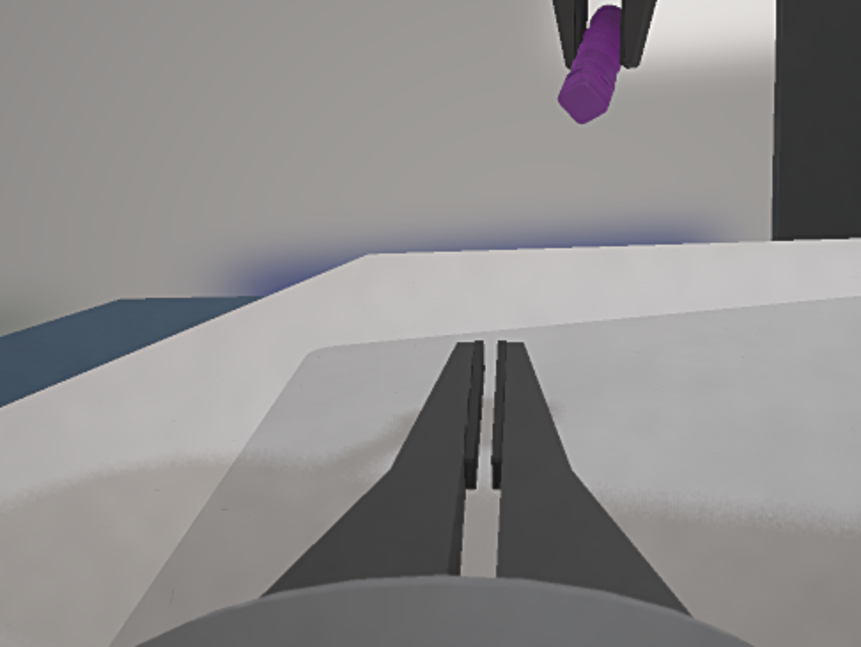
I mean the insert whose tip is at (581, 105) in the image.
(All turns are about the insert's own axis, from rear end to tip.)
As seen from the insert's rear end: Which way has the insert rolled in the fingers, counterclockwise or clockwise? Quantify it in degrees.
clockwise, 26 degrees

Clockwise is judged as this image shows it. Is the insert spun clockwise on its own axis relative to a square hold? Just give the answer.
no
